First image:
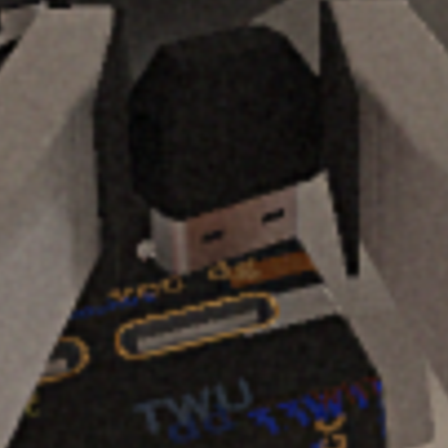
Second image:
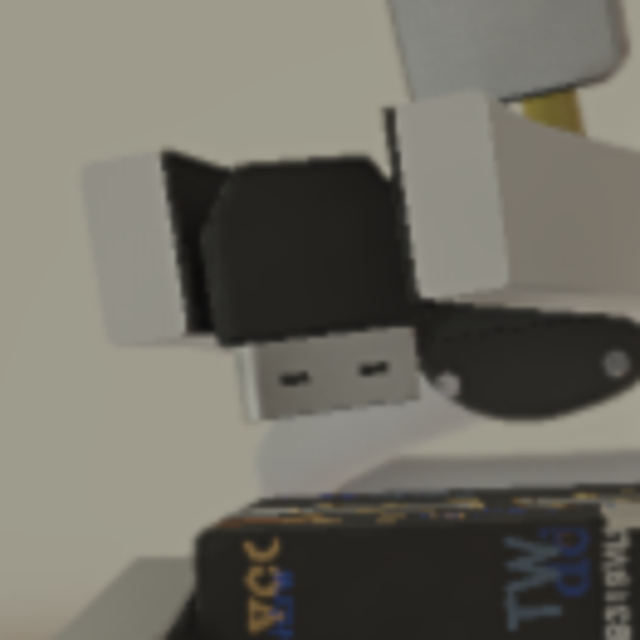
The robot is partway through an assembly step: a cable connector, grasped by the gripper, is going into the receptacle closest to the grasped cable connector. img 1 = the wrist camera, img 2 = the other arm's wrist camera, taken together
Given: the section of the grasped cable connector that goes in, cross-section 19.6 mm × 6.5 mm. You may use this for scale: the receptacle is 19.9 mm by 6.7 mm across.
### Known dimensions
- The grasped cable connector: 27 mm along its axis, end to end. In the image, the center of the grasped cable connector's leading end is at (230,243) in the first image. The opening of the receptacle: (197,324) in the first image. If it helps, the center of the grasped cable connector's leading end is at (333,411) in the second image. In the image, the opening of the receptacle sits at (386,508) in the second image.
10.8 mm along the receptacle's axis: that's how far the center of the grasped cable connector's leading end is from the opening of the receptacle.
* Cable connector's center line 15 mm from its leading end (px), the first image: (226,132)
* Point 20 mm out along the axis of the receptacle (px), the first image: (176,183)
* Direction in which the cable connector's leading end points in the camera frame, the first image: [0.03, 0.96, 0.28]
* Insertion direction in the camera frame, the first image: [0.12, 0.95, 0.30]
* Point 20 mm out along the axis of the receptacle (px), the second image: (378,323)
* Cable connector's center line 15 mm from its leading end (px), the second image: (314,273)
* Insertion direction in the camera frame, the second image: [0.04, 0.99, 0.12]
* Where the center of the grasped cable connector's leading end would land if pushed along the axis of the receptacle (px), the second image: (339,509)
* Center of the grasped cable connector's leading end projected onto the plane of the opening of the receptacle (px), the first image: (240,318)

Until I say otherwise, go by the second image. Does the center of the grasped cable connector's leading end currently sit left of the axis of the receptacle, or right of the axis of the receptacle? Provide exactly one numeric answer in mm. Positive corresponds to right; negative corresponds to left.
-5.2

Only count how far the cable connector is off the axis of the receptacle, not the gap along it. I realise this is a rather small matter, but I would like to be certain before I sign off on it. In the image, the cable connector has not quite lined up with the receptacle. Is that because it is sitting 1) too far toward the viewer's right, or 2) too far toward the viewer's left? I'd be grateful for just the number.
2

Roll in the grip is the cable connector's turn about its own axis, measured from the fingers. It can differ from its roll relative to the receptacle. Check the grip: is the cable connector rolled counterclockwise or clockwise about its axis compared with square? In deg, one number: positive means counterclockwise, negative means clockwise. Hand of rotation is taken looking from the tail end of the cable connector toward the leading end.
30.5

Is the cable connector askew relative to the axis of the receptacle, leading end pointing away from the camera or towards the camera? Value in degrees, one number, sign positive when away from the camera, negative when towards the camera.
-0.7

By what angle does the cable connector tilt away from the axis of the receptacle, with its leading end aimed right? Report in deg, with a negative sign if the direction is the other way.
5.3

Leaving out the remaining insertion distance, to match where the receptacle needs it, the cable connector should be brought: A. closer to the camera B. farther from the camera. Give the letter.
A

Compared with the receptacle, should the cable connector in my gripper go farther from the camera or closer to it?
It should go closer to the camera.

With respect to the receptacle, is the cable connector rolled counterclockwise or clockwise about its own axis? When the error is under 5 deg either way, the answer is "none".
Counterclockwise

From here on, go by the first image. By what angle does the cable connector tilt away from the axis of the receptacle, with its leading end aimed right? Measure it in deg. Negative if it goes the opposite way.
-5.3

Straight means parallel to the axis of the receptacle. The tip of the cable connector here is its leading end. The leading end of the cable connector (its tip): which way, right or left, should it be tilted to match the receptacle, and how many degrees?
Right, 5.3°
